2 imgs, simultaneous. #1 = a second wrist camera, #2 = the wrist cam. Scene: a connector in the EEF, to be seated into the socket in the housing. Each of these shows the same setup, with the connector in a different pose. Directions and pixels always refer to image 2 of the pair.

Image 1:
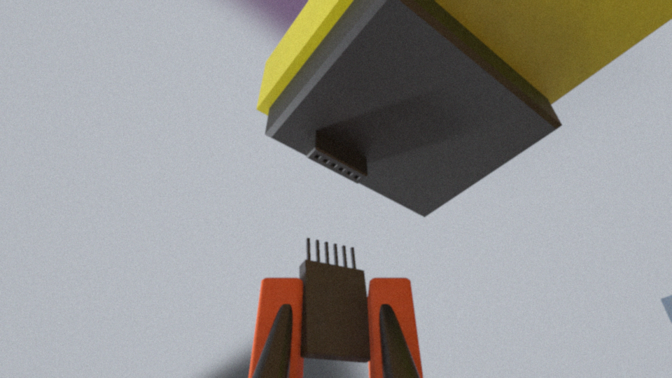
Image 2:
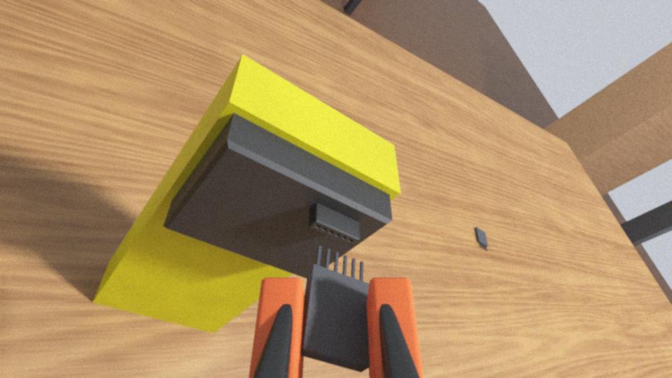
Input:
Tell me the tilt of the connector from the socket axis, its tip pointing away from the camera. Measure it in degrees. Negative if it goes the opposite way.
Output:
3

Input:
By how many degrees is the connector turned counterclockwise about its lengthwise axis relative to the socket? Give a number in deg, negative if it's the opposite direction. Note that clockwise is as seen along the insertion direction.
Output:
9
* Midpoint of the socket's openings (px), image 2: [334, 233]
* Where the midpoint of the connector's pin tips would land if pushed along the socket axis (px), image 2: [340, 209]
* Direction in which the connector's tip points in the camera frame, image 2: [0.07, -0.71, 0.70]
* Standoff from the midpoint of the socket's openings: 15.2 mm

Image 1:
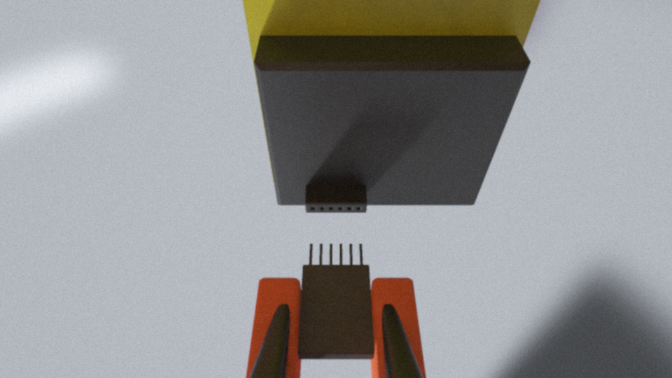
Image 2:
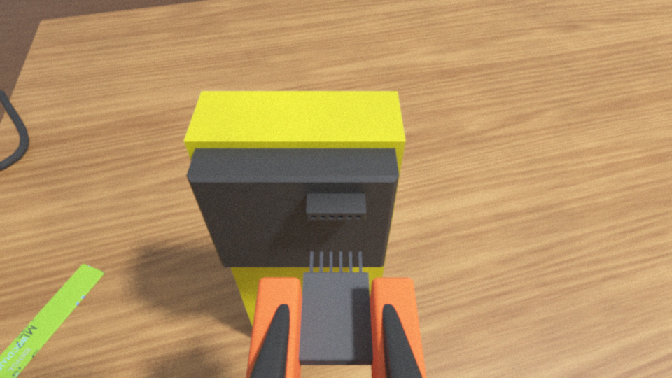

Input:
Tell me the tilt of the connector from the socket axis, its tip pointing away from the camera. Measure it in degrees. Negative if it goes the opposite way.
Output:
0

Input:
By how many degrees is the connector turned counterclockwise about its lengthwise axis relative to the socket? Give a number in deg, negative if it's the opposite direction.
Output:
0
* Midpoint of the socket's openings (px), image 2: [335, 217]
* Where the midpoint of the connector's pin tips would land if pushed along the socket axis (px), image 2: [336, 217]
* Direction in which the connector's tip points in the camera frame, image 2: [0.00, -0.75, 0.66]
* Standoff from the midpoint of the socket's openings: 11.7 mm

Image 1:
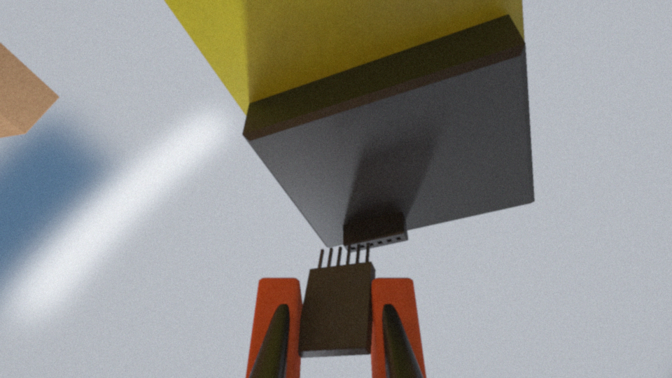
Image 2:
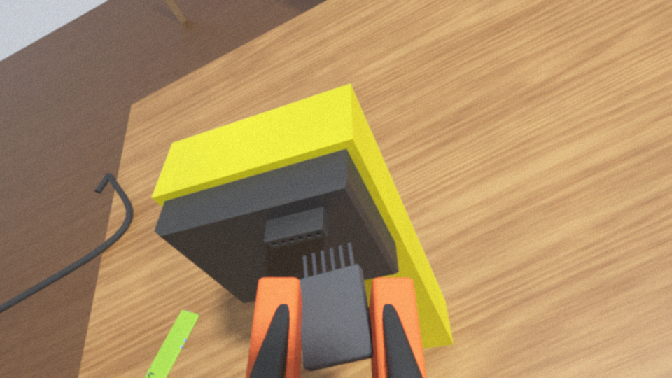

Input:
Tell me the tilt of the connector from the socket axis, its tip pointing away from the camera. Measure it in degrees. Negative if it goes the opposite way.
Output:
-4

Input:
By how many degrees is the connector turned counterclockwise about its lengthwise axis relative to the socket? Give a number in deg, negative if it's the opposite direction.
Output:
-1
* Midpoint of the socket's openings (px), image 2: [295, 239]
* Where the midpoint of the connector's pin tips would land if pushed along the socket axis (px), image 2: [327, 243]
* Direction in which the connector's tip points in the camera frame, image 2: [-0.12, -0.80, 0.59]
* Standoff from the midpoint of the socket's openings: 2.1 mm

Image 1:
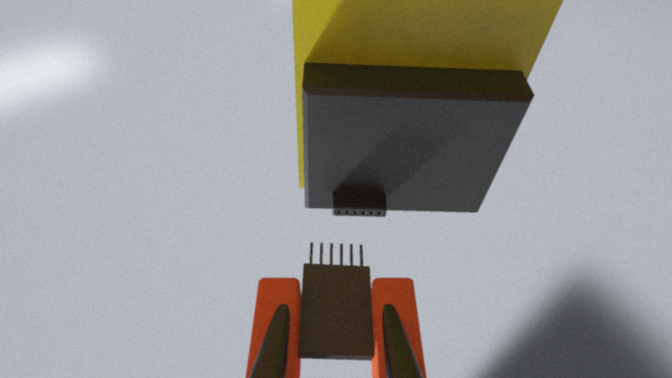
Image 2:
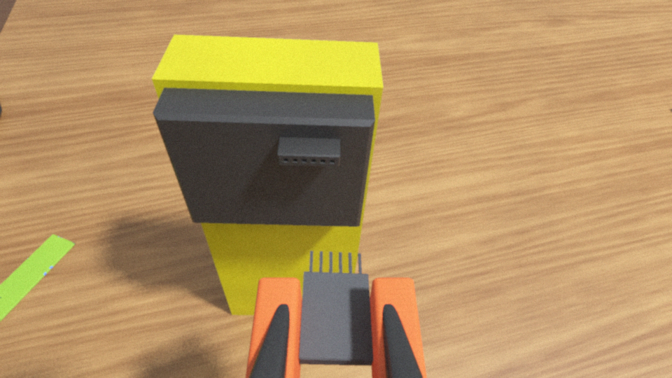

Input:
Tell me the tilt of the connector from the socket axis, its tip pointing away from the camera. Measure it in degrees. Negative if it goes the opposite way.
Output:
1

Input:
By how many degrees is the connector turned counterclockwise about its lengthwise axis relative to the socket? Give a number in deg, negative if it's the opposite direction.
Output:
-2
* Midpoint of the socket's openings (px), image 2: [308, 161]
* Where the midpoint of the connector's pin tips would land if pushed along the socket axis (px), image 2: [335, 193]
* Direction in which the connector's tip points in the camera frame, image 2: [0.00, -0.74, 0.67]
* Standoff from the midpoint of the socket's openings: 20.8 mm

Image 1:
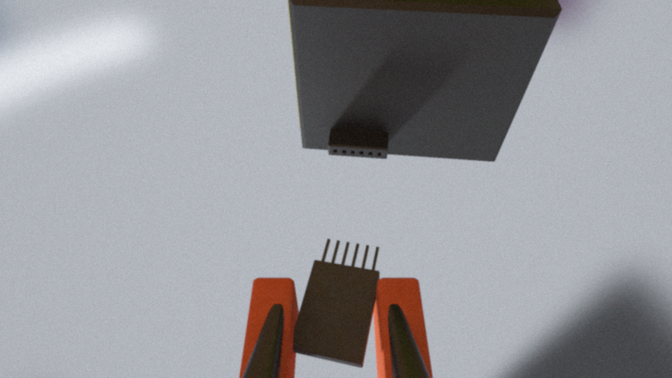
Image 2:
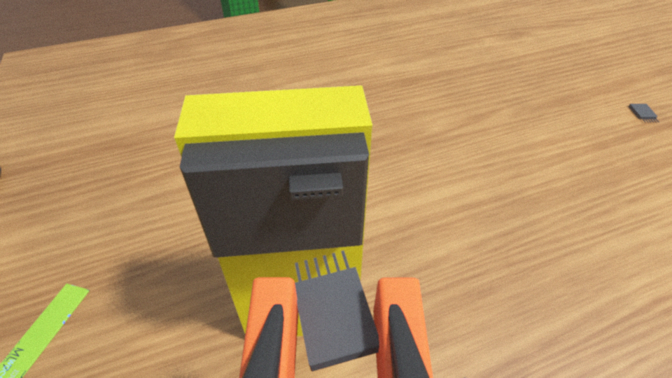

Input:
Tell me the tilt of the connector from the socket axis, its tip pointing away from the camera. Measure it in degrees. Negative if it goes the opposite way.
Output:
4

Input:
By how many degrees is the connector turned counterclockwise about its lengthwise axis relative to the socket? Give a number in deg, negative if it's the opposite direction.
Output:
5
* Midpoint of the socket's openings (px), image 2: [316, 194]
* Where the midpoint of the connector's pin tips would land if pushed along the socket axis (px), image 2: [313, 184]
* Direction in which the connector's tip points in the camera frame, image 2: [-0.23, -0.65, 0.72]
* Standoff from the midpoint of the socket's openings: 27.4 mm

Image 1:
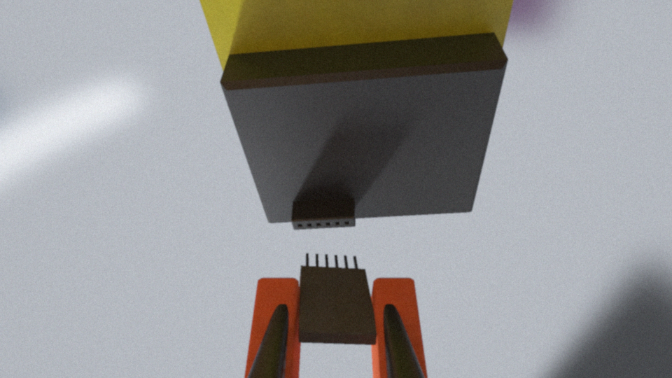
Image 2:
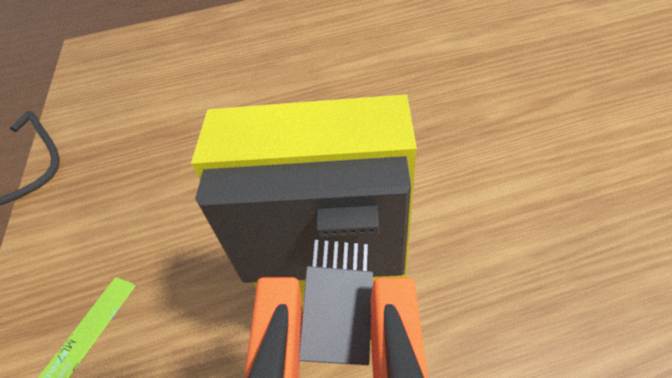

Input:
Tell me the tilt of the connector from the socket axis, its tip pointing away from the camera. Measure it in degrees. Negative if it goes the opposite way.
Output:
-20

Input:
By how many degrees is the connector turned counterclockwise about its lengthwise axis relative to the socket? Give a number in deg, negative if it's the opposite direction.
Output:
-13
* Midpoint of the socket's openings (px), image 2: [348, 232]
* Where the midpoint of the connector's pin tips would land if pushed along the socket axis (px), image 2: [340, 221]
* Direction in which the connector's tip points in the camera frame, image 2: [0.06, -0.94, 0.34]
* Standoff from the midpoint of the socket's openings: 6.6 mm
